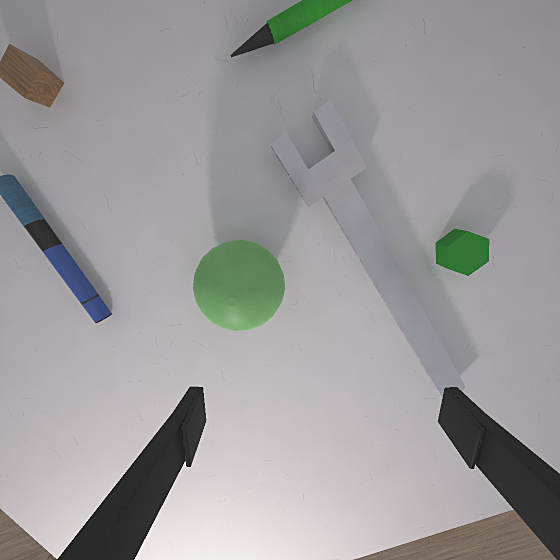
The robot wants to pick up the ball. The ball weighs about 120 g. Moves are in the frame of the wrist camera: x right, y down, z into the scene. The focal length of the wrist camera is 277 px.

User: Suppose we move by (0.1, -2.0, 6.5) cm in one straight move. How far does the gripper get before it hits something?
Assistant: All the way

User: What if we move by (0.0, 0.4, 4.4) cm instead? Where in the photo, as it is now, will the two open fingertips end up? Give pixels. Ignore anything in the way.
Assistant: (224, 378) and (398, 378)

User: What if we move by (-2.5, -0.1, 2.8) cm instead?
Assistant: (174, 379) and (366, 379)

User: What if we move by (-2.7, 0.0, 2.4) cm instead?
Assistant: (166, 384) and (364, 384)

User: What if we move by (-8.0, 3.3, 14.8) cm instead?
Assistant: (164, 370) and (272, 370)
